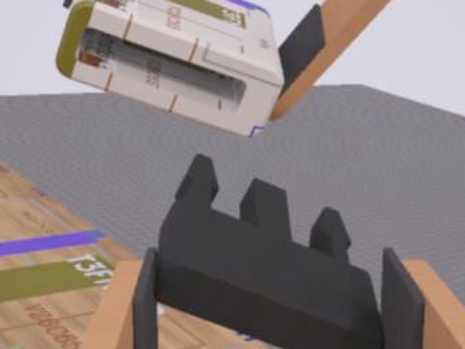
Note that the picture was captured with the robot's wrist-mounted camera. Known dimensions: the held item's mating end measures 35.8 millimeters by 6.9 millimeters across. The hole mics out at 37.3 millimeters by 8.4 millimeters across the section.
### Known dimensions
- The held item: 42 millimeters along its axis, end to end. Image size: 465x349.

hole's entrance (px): (162, 71)
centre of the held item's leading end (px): (262, 196)
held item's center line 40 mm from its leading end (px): (271, 314)
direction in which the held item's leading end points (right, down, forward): [-0.02, -0.50, 0.87]
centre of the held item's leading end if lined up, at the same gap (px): (158, 125)
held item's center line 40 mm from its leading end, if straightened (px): (278, 318)
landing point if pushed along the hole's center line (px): (254, 137)
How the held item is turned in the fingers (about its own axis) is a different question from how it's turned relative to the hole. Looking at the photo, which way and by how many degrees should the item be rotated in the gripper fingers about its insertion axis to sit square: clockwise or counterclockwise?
counterclockwise, 25°
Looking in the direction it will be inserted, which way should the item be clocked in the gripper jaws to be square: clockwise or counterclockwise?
Counterclockwise
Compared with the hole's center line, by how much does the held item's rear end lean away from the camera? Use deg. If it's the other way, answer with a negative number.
-1
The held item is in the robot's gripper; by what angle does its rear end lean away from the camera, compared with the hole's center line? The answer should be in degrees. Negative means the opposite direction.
-1
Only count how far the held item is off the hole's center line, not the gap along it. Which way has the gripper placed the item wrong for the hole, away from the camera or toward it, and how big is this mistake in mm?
Away from the camera, 16.7 mm.
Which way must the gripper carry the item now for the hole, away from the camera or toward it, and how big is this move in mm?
Toward the camera, 16.7 mm.
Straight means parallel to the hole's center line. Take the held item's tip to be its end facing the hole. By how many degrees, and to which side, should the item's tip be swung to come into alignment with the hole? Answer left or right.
2 degrees, left
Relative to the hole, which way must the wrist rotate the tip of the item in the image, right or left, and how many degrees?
Left, 2 degrees
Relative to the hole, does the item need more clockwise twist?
No.
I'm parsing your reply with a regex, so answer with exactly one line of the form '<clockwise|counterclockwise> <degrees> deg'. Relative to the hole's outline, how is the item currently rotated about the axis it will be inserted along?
clockwise 4 deg
